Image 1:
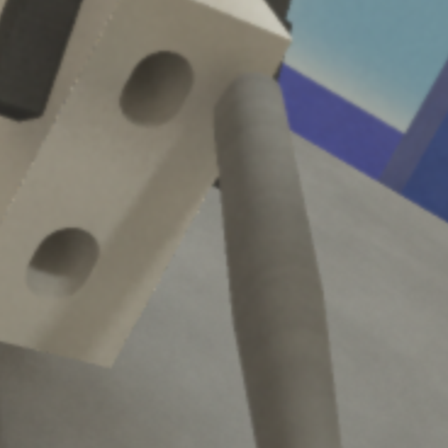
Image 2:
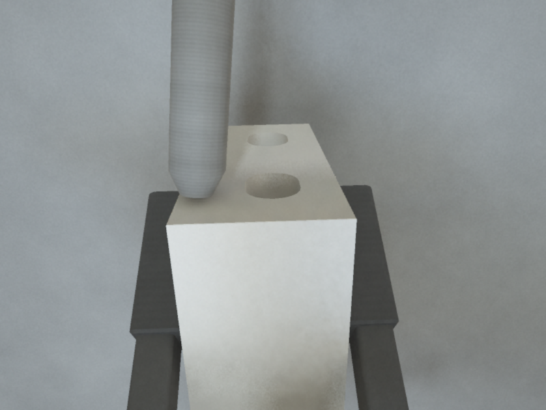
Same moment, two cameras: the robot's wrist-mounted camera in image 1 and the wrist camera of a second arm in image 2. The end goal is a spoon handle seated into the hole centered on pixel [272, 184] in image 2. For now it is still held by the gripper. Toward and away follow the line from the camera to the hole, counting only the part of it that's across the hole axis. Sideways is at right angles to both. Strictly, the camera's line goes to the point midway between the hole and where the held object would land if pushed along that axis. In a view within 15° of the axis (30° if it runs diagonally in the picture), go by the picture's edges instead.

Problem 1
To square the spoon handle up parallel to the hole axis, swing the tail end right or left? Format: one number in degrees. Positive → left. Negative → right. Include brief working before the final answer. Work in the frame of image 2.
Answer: Leading end at (197, 193)
20 mm back along its center line: (202, 67)
If it were straight, that would be at (185, 68)
The difference has a component of 15.4 px right
At about 6.65 px/mm, that's 15.4 / 6.65 = 2.3 mm
Its tail end leans asin(2.3 / 20) = 7° that way, so its leading end points left
Final answer: 7
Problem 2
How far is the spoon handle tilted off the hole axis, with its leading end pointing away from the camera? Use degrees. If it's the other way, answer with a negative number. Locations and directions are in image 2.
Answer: -9
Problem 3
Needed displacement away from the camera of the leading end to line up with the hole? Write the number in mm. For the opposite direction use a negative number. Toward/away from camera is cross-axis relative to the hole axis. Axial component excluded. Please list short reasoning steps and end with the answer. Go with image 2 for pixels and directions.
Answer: Image 2: leading end at (197, 193), hole at (272, 184)
Image 1: leading end at (245, 91), hole at (157, 89)
Let g be the gap along the axis, d the offset away from image 2's camera, and s the offset to the right in image 2
s ≈ -13.0 mm
In image 2 it looks -1.2 mm out along the axis: 0.94 g + 0.35 d + 0.03 s = -1.2
In image 1 it looks 12.3 mm across the axis (right is positive): -0.69 d - 0.72 s = 12.3
Solving: g = 0.7 mm, d = -4.3 mm
Final answer: 4.3
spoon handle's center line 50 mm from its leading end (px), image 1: (281, 328)
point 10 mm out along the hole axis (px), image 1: (169, 120)
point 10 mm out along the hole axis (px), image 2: (271, 129)
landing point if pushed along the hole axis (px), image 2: (197, 197)
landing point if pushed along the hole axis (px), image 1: (243, 89)
